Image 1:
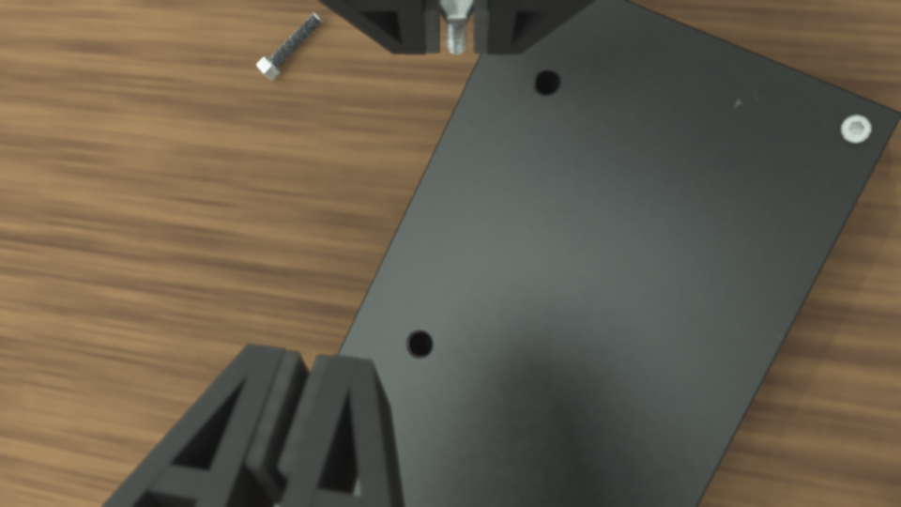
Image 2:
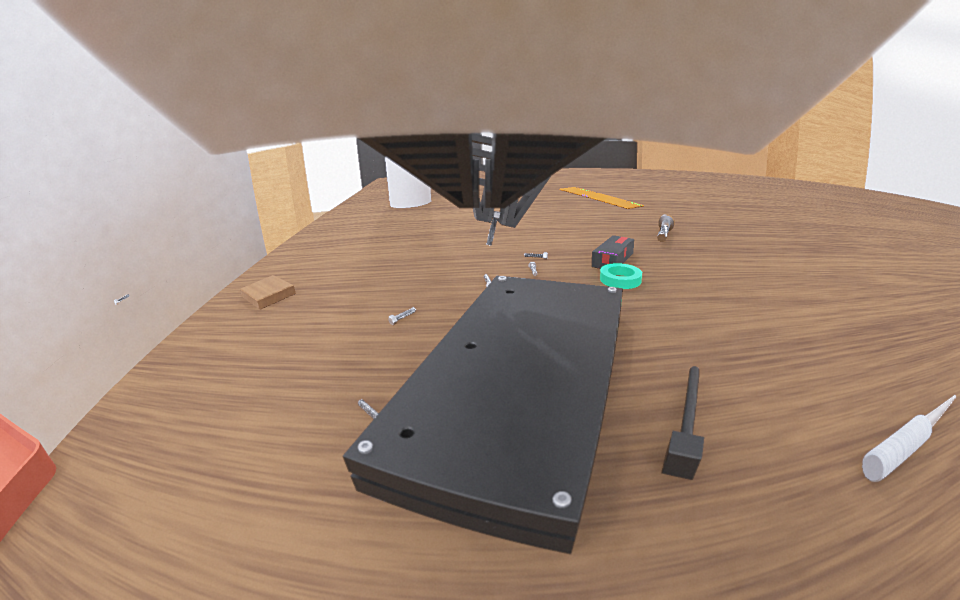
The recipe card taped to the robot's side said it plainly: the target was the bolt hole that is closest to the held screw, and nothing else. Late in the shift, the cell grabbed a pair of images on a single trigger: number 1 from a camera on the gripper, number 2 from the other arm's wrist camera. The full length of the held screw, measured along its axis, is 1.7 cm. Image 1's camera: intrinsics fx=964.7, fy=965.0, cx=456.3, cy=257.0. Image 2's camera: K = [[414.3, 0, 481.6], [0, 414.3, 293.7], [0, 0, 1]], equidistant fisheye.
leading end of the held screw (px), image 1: [456, 45]
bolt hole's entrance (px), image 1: [546, 81]
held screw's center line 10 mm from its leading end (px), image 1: [456, 20]
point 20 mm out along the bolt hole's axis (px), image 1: [522, 55]
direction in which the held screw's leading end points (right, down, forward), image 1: [0.00, 0.16, 0.99]
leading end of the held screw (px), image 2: [489, 244]
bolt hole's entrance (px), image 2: [509, 291]
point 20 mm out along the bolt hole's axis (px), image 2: [508, 254]
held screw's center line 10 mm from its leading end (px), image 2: [493, 225]
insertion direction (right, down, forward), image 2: [0.05, 0.90, 0.43]
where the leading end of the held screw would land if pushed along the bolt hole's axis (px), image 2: [491, 292]
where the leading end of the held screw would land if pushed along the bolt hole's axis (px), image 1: [495, 80]
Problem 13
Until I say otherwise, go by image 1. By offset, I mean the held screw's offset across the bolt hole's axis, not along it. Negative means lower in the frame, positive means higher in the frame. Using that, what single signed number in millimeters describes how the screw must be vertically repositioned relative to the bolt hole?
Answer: -0.8 mm
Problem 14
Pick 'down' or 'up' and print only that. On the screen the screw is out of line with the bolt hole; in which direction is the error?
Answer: up
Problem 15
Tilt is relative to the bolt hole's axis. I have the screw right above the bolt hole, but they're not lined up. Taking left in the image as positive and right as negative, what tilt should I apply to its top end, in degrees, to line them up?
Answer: 16.2°
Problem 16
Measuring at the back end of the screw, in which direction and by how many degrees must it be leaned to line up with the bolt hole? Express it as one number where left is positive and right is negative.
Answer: +16.2°
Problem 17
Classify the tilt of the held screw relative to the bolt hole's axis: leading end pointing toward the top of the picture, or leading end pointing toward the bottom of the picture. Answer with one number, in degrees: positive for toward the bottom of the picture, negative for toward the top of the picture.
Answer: 6.7
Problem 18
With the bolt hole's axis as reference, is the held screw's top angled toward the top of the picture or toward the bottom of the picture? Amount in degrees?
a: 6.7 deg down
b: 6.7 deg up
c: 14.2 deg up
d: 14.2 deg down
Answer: b
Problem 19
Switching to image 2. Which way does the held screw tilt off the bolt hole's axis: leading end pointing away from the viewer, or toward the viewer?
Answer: toward
